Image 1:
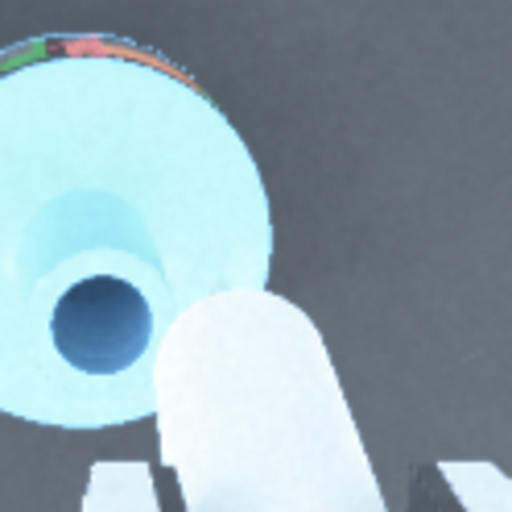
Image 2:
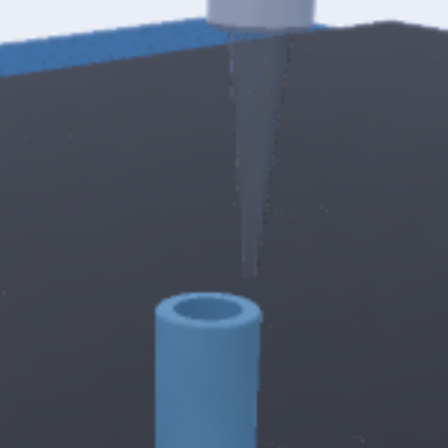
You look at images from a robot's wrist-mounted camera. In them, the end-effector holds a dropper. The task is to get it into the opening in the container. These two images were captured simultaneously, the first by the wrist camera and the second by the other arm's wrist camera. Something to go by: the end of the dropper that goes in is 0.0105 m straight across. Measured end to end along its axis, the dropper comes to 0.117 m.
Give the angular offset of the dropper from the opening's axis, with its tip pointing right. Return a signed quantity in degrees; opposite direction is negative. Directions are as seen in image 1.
+3
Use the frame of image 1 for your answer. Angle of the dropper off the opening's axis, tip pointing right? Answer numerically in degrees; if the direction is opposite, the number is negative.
+3
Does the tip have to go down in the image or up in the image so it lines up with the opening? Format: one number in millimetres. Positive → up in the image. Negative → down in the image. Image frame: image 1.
-7.5
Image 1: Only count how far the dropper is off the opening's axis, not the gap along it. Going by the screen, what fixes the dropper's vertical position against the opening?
Bring it lower
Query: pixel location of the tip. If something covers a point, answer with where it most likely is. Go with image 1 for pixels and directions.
(220, 286)
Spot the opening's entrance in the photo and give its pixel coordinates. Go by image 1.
(101, 325)
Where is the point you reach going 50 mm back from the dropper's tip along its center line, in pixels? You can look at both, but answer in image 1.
(246, 394)
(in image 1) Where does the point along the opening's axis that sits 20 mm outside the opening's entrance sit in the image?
(110, 365)
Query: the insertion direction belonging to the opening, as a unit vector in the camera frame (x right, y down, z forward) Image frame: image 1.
[0.04, -0.30, 0.95]
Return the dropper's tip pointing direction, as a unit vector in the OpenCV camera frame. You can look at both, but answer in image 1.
[0.09, -0.29, 0.95]
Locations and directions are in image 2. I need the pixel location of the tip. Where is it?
(249, 276)
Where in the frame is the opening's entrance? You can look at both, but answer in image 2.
(208, 308)
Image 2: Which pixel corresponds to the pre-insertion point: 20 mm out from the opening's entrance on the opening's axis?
(211, 200)
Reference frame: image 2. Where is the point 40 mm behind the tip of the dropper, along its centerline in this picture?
(260, 31)
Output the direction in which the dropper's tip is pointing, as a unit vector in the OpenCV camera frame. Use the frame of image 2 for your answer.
[-0.02, 0.90, 0.43]
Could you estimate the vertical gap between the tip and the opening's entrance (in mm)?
10.6 mm
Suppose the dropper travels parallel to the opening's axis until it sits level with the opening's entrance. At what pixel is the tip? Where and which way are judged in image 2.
(247, 335)
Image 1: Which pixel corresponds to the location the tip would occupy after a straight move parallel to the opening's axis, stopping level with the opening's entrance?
(212, 267)
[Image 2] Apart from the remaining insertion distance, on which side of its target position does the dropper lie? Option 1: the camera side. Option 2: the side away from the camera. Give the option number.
1
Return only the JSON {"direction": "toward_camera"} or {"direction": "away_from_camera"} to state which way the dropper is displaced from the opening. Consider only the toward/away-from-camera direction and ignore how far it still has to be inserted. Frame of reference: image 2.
{"direction": "toward_camera"}
